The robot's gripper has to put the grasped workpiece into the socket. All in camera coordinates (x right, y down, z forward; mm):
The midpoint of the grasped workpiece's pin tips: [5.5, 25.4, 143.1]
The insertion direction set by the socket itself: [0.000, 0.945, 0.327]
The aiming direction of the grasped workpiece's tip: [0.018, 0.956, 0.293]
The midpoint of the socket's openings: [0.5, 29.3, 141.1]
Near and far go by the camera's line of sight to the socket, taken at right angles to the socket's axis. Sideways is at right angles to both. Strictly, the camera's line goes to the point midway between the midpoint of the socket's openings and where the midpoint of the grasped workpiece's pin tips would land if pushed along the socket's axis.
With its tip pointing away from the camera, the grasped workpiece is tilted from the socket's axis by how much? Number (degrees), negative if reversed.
-2

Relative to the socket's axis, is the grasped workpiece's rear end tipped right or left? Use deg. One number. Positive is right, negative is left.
-1

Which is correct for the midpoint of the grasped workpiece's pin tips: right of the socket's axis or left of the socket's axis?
right

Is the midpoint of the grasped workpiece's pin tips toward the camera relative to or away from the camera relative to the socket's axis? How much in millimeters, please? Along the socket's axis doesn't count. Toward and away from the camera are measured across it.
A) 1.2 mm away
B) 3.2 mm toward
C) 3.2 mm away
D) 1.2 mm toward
C
